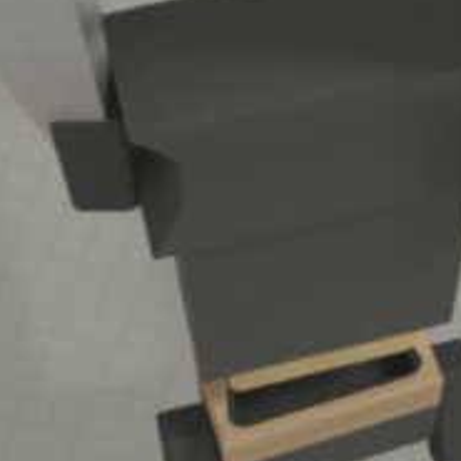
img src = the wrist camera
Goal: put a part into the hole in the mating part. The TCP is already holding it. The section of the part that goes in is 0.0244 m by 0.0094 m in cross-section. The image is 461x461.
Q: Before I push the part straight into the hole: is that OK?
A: Not yet. Roll the part 3.4 deg counterclockwise, as seen from its back end. Then guide it straight in.
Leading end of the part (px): (316, 338)
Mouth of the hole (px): (316, 361)
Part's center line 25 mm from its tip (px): (316, 254)
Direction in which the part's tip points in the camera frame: [0.00, 0.49, 0.87]
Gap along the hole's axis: 7.9 mm
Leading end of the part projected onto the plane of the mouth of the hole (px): (316, 360)
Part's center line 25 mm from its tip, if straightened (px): (315, 256)
